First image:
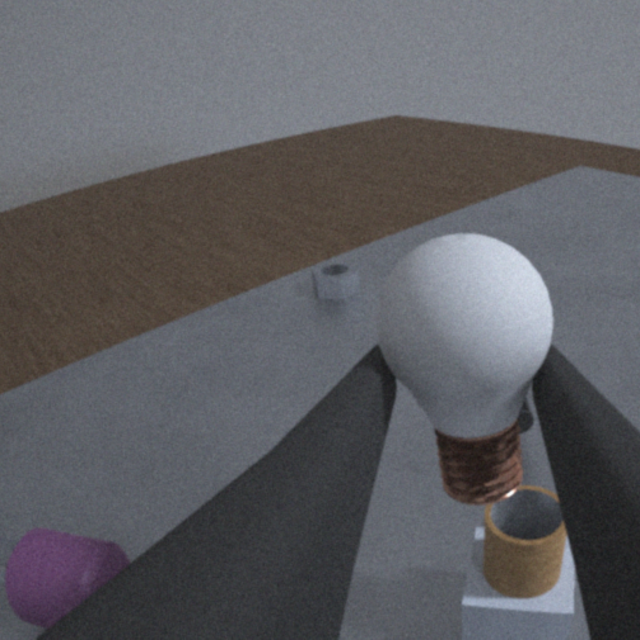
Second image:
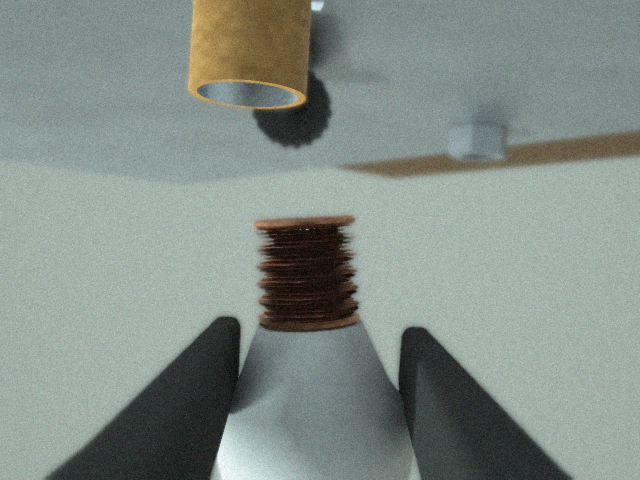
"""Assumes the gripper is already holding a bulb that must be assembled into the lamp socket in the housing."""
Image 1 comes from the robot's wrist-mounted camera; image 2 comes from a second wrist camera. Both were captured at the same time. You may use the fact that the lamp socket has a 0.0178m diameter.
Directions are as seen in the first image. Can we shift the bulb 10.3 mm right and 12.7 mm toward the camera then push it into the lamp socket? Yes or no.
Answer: No. That move goes the wrong way. Tilt the bulb's rear end 6 degrees right and 5 degrees toward the camera, pivoting on its leading end. Shift the bulb 10.3 mm right and 12.7 mm away from the camera. Then slide it straight in.
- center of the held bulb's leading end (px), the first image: (483, 482)
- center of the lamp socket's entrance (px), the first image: (527, 513)
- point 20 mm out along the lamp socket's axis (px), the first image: (532, 452)
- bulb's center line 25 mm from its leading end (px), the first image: (470, 377)
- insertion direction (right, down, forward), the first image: [0.00, 0.92, 0.40]
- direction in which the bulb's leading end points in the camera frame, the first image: [0.10, 0.94, 0.31]
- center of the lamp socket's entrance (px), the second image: (247, 95)
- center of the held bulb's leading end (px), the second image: (304, 217)
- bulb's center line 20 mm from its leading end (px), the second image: (310, 341)
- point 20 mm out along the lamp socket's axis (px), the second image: (240, 207)
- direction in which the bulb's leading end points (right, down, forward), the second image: [-0.05, -1.00, -0.05]
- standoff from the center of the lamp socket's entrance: 22.0 mm
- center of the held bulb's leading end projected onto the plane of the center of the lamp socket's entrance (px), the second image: (312, 81)
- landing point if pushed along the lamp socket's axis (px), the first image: (481, 550)

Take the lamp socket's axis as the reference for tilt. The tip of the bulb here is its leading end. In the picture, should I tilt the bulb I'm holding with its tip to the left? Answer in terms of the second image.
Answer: No
